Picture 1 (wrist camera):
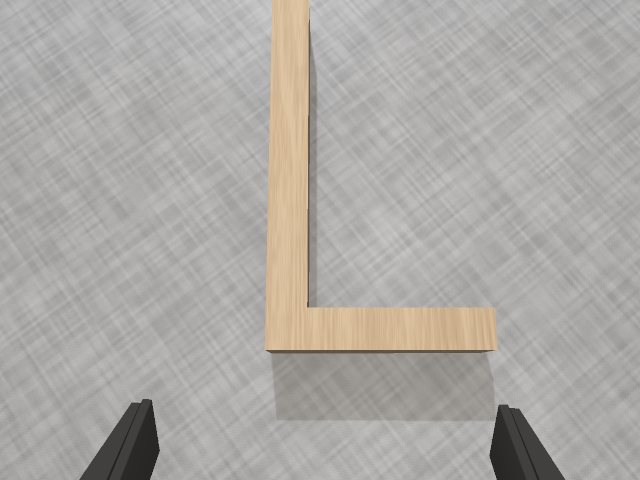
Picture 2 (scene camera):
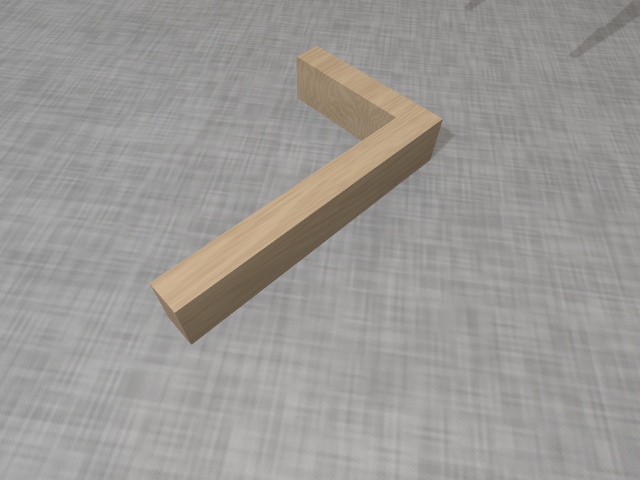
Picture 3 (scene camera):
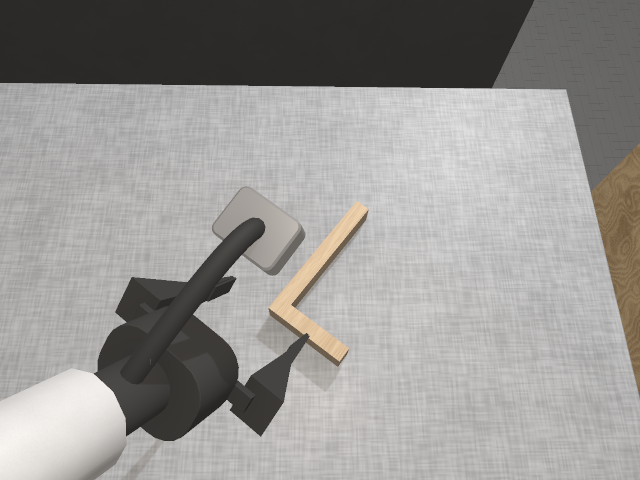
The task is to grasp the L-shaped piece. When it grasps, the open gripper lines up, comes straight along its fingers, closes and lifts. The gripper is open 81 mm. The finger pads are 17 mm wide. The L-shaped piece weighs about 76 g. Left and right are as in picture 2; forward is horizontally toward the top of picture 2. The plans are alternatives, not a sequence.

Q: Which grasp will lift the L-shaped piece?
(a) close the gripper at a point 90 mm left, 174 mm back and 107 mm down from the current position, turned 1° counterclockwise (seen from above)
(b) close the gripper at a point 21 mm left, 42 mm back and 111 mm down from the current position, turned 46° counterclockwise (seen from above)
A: (b)

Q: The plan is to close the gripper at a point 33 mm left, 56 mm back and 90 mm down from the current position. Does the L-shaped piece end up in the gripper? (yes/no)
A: no

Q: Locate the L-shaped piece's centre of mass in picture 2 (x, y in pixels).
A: (330, 168)

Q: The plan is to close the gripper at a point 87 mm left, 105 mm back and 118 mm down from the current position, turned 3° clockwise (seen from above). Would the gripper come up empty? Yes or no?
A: No

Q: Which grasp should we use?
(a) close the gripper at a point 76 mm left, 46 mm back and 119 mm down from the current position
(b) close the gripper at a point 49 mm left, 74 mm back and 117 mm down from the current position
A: (b)

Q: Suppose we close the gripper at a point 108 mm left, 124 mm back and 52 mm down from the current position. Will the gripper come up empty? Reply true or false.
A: true

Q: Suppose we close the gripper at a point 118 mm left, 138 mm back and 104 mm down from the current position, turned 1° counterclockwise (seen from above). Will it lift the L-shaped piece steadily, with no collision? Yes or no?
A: Yes

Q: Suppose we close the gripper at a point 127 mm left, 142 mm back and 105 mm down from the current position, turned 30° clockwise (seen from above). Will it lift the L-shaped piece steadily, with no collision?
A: No

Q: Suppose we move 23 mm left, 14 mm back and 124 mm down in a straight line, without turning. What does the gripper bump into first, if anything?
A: The L-shaped piece

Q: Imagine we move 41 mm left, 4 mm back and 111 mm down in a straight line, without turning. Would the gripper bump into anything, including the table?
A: Yes

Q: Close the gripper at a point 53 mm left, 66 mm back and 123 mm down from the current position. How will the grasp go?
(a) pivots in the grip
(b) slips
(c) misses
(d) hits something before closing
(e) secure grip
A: d
